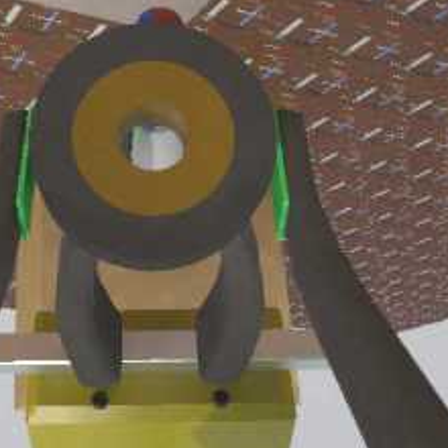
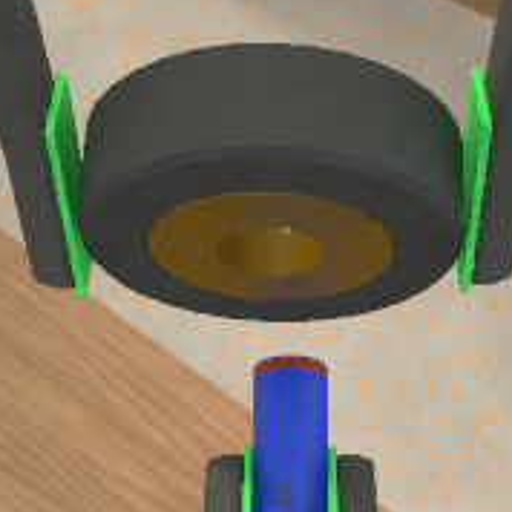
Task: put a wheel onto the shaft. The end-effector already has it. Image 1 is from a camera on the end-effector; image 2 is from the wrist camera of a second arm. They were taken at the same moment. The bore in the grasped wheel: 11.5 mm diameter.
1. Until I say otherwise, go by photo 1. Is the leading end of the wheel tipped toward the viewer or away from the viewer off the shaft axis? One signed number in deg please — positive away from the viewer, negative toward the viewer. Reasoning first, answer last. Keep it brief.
Leading end at [151, 155]
10 mm back along its center line: [153, 137]
If it were straight, that would be at [151, 136]
The difference has a component of 1.1 px toward the viewer
At about 5.9 px/mm, that's 1.1 / 5.9 = 0.2 mm
Its back end leans asin(0.2 / 10) = 1° that way, so its leading end points away from the viewer
Answer: 1
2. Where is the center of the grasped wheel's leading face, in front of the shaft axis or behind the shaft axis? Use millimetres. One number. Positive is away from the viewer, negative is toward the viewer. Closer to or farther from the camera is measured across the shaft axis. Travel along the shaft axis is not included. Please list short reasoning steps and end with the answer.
Photo 1: leading end at [151, 155], shaft at [159, 28]
Photo 2: leading end at [270, 252], shaft at [290, 368]
Let g be the gap along the axis, d the offset away from photo 1's camera, and s the offset to the right in photo 1
s ≈ -1.2 mm
In photo 1 it looks -21.8 mm out along the axis: 0.44 g + 0.9 d + 0.01 s = -21.8
In photo 2 it looks 12.0 mm out along the axis: 0.93 g - 0.36 d + 0.01 s = 12.0
Solving: g = 3.0 mm, d = -25.7 mm
Answer: -25.7
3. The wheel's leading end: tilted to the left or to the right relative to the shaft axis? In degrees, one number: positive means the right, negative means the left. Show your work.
Leading end at [151, 155]
10 mm back along its center line: [153, 137]
If it were straight, that would be at [151, 136]
The difference has a component of 1.8 px to the right
At about 6.22 px/mm, that's 1.8 / 6.22 = 0.3 mm
Its back end leans asin(0.3 / 10) = 2° that way, so its leading end points to the left
Answer: -2
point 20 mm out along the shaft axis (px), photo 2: [290, 223]
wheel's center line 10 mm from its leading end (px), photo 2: [273, 166]
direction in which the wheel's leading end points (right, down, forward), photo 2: [-0.03, 0.96, -0.27]
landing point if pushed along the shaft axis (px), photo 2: [270, 279]
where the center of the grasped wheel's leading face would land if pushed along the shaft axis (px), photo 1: [151, 160]
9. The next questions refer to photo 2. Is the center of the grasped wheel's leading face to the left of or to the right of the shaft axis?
left
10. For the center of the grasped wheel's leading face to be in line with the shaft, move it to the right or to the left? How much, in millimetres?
2.3 mm right
